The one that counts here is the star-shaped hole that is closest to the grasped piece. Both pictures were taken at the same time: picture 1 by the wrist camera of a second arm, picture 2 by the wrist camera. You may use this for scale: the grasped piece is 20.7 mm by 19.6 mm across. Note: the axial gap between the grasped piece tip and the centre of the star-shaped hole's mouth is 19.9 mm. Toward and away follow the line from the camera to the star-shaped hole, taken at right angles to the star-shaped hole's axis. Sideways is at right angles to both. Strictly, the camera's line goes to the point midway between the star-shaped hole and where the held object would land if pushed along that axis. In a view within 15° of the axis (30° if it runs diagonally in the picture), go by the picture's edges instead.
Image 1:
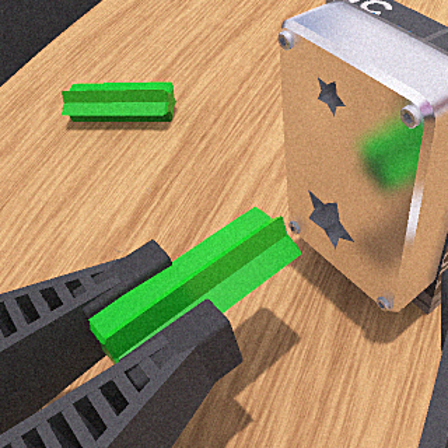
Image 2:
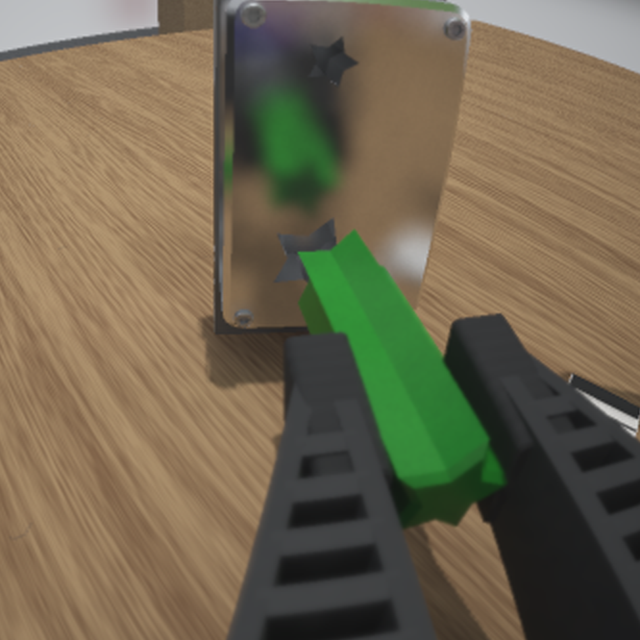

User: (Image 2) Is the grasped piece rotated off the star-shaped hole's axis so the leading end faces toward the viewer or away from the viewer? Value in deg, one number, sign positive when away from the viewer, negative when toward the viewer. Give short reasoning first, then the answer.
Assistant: Leading end at (336, 270)
50 mm back along its center line: (425, 440)
If it were straight, that would be at (404, 453)
The difference has a component of 3.7 px toward the viewer
At about 3.69 px/mm, that's 3.7 / 3.69 = 1.0 mm
Its rear end leans asin(1.0 / 50) = 1° that way, so its leading end points away from the viewer
Final answer: 1

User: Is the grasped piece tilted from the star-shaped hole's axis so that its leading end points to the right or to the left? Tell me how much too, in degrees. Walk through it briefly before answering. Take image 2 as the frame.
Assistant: Leading end at (336, 270)
50 mm back along its center line: (425, 440)
If it were straight, that would be at (404, 453)
The difference has a component of 23.4 px to the right
At about 6.59 px/mm, that's 23.4 / 6.59 = 3.6 mm
Its rear end leans asin(3.6 / 50) = 4° that way, so its leading end points to the left
Final answer: Left, 4°

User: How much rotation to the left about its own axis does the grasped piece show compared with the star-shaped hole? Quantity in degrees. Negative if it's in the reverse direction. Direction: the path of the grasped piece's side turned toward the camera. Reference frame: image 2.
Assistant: 5

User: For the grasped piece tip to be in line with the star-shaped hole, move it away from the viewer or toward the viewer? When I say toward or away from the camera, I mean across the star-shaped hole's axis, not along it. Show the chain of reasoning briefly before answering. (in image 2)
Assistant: Image 2: leading end at (336, 270), star-shaped hole at (313, 258)
Image 1: leading end at (279, 233), star-shaped hole at (328, 220)
Let g be the gap along the axis, d the offset away from image 2's camera, and s the offset to the right in image 2
s ≈ 3.8 mm
In image 2 it looks 4.1 mm out along the axis: 0.57 g + 0.82 d - 0.02 s = 4.1
In image 1 it looks 14.2 mm out along the axis: 0.89 g + 0.25 d - 0.37 s = 14.2
Solving: g = 20.0 mm, d = -8.8 mm
Final answer: Away
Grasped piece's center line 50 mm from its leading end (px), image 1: (143, 331)
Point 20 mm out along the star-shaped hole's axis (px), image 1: (281, 253)
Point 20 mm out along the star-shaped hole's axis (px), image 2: (330, 305)
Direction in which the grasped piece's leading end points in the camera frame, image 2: [-0.10, -0.53, 0.84]
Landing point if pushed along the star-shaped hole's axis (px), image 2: (317, 225)
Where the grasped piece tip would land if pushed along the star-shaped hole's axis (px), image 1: (328, 200)

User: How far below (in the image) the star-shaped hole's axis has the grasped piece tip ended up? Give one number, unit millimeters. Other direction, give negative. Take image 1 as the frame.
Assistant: -5.2
